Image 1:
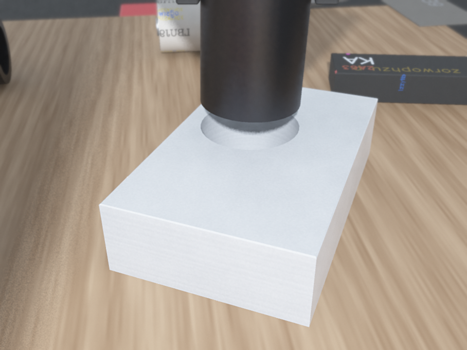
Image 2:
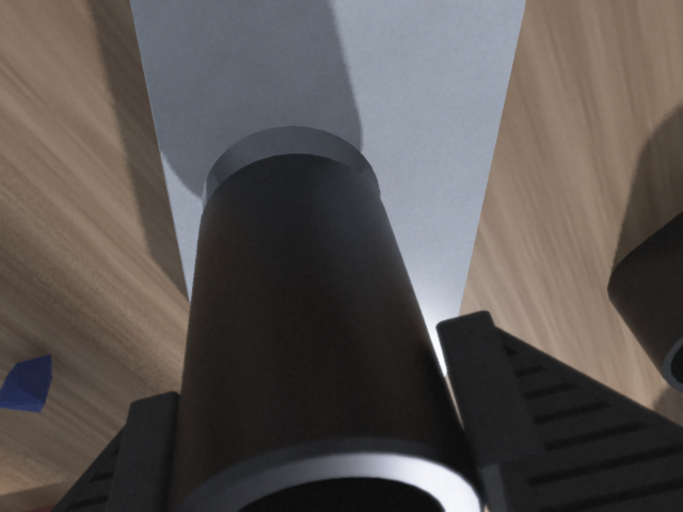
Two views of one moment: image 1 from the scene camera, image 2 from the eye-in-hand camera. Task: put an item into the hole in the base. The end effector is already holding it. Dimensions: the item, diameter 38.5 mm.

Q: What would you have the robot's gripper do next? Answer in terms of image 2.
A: It's lined up and straight, so push it straight in.
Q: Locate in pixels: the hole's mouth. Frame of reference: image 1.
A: [249, 125]
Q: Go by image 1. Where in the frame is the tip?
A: [250, 100]
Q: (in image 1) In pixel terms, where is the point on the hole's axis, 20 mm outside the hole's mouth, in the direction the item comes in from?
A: [250, 77]
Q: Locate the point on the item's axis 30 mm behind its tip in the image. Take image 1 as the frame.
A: [254, 22]
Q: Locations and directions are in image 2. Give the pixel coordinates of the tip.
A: [295, 238]
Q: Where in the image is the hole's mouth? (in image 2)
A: [293, 207]
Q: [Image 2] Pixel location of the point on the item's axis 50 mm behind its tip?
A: [320, 451]
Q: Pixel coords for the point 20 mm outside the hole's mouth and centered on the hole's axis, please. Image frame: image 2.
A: [297, 265]
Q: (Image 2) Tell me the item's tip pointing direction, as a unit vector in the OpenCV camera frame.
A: [-0.14, -0.61, 0.78]
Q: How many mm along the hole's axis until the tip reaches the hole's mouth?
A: 10.9 mm
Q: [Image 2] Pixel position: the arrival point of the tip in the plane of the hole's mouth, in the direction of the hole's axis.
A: [293, 208]
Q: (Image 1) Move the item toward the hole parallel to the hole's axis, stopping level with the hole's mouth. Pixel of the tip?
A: [249, 125]
